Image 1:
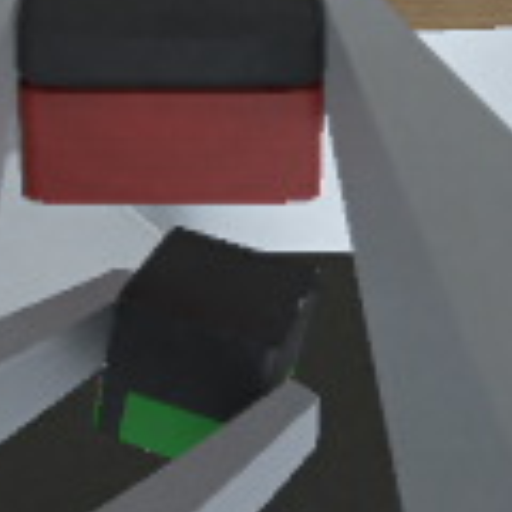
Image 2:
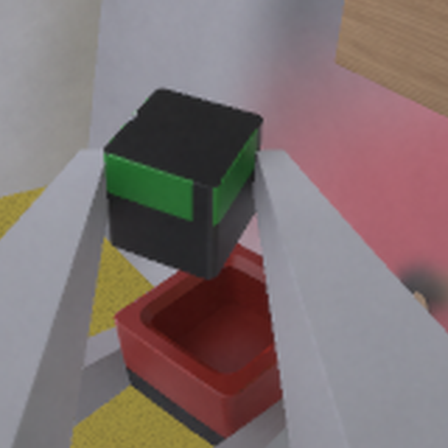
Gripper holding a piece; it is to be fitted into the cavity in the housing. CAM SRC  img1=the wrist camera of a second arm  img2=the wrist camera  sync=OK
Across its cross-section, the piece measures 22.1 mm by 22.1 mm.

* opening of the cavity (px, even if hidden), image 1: (170, 139)
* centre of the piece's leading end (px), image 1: (223, 283)
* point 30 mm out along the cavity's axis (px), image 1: (170, 323)
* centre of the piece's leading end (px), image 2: (184, 226)
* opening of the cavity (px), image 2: (227, 310)
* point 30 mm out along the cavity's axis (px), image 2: (213, 201)
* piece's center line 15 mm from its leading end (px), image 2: (184, 171)
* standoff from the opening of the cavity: 21.5 mm
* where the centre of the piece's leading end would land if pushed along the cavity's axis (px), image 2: (196, 302)
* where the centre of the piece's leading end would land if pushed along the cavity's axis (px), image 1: (225, 147)
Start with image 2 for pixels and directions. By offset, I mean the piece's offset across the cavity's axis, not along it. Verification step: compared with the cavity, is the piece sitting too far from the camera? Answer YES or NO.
YES
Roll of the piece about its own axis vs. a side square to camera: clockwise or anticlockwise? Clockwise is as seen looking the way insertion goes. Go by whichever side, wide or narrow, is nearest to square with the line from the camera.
clockwise
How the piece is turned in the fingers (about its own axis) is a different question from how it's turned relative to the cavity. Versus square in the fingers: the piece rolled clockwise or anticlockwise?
clockwise
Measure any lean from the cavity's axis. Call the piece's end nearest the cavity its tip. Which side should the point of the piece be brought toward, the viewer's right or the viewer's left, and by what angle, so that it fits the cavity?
The viewer's right, 6°
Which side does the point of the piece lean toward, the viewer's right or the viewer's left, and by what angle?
The viewer's left, 6°
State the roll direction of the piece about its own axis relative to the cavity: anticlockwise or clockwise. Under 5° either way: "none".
anticlockwise
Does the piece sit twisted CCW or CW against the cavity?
It sits twisted 21° CCW.
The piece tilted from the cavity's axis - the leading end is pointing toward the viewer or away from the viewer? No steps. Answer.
away
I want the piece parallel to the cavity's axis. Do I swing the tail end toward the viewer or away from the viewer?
away
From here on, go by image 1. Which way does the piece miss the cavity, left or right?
right
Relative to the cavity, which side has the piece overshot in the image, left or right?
Right
